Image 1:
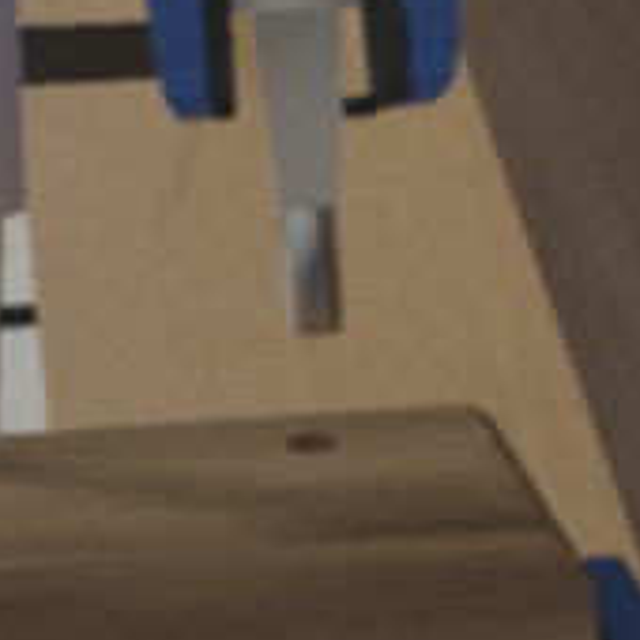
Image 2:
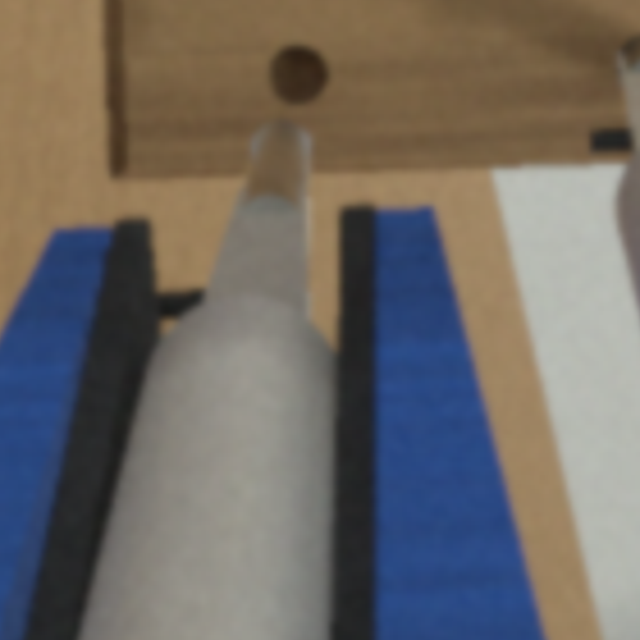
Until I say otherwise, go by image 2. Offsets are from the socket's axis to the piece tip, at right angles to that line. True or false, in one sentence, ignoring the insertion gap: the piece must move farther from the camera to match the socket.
False, it must not move farther from the camera.
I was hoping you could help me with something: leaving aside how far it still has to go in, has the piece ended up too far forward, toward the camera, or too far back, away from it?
back
